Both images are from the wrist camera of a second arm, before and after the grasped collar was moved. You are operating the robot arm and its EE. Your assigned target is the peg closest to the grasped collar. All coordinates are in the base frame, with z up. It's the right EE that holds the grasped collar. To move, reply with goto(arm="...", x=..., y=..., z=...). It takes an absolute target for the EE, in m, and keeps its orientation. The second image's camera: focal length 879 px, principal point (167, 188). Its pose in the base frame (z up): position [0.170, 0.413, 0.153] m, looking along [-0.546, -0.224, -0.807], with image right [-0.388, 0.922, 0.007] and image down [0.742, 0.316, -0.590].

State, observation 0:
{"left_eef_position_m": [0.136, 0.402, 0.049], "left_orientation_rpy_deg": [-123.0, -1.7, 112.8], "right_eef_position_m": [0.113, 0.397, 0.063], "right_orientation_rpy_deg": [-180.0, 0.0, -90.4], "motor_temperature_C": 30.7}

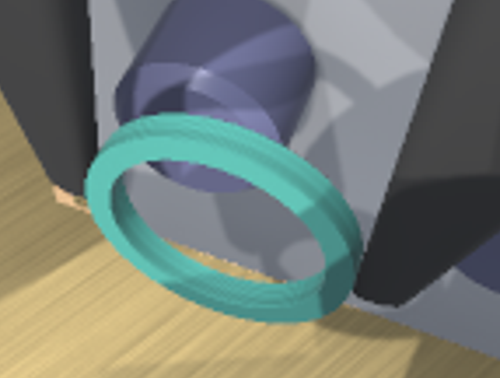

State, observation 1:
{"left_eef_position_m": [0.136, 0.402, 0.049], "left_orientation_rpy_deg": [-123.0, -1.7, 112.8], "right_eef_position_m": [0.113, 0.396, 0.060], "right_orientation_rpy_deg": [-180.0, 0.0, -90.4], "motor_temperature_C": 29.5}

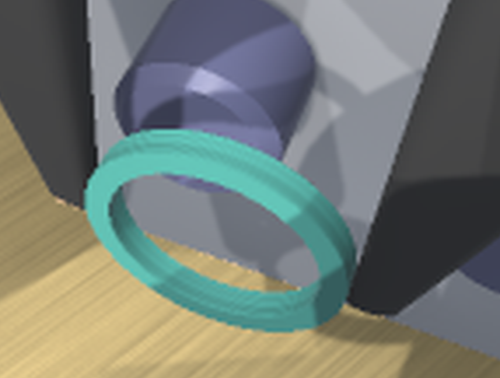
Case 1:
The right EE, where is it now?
[0.113, 0.396, 0.060]
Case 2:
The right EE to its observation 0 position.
goto(arm="right", x=0.113, y=0.397, z=0.063)
